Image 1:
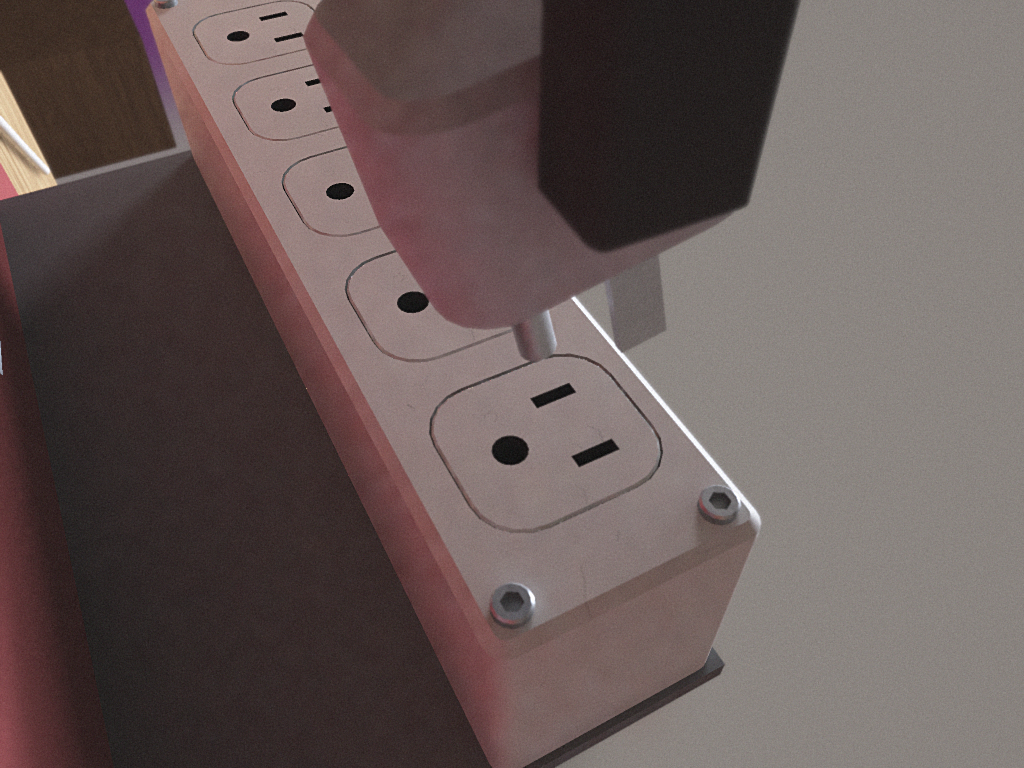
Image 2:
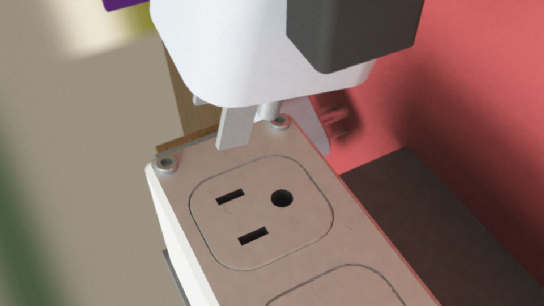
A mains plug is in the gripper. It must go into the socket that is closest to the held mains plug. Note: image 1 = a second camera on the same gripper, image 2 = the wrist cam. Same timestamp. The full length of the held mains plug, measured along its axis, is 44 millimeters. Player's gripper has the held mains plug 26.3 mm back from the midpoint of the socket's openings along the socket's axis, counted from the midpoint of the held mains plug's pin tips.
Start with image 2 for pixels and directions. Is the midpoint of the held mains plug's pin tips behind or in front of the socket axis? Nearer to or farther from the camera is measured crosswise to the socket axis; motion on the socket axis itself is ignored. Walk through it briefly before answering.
Image 2: tip at [242, 118], socket at [260, 207]
Image 1: tip at [579, 328], socket at [544, 435]
Let g be the gap along the axis, d the offset away from image 2's camera, and s the offset to the right in image 2
s ≈ -3.3 mm
In image 2 it looks 18.4 mm out along the axis: 0.58 g + 0.81 d + 0.02 s = 18.4
In image 1 it looks 13.5 mm out along the axis: 0.62 g - 0.78 d - 0.09 s = 13.5
Solving: g = 26.3 mm, d = 4.0 mm
Answer: behind
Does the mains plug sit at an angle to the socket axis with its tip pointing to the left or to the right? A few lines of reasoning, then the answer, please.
Tip at [242, 118]
20 mm back along its center line: [260, 41]
If it were straight, that would be at [237, 39]
The difference has a component of 23.1 px to the right
At about 5.6 px/mm, that's 23.1 / 5.6 = 4.1 mm
Its rear end leans asin(4.1 / 20) = 12° that way, so its tip points to the left
Answer: left
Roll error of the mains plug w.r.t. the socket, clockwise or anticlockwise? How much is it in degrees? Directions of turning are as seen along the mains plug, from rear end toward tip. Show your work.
Across its tip, its midline runs from [205, 126] to [276, 112]
Matched to the socket, that would run from [205, 127] to [276, 111]
So it's rolled about 2° clockwise
Answer: clockwise, 2°
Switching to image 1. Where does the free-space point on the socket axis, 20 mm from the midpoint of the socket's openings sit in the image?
[548, 343]
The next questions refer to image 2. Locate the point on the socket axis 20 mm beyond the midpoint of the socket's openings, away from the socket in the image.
[259, 152]
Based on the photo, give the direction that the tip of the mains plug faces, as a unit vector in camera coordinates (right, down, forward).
[-0.21, 0.65, 0.73]
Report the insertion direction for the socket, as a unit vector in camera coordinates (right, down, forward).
[0.00, 0.66, 0.75]
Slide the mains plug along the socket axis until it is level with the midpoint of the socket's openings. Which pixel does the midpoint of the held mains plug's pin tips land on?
[246, 195]
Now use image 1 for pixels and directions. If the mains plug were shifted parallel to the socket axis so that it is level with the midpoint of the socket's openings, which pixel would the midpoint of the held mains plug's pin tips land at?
[568, 455]
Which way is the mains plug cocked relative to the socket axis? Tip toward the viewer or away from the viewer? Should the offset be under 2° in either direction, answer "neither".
neither
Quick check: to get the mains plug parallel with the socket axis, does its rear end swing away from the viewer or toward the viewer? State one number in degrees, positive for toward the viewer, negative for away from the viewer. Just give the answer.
-1
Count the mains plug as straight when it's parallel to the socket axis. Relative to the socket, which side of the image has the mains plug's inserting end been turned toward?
Right
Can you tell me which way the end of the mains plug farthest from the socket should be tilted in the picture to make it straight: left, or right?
Right
